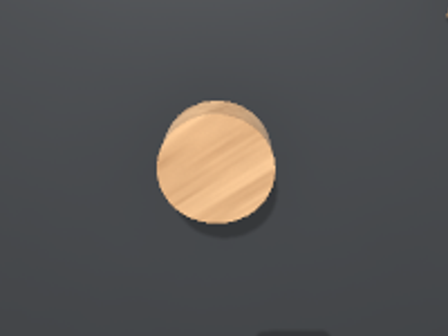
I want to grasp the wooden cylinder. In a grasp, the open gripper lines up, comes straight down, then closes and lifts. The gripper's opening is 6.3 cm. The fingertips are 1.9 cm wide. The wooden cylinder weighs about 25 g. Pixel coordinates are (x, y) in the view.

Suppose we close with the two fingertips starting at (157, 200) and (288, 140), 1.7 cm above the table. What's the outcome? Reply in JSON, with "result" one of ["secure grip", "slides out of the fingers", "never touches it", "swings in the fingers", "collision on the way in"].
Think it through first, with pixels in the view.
Way in: clear.
The fingers overlap it by 0.5 cm from their tips.
Width at the pads: 4.8 cm
Once gripped, the pads press on it head-on.
Weight: about 25 g
Center of mass: (216, 161), 0.2 cm horizontally from the middle of where it's gripped
The pads can hold that.
Answer: {"result": "secure grip"}
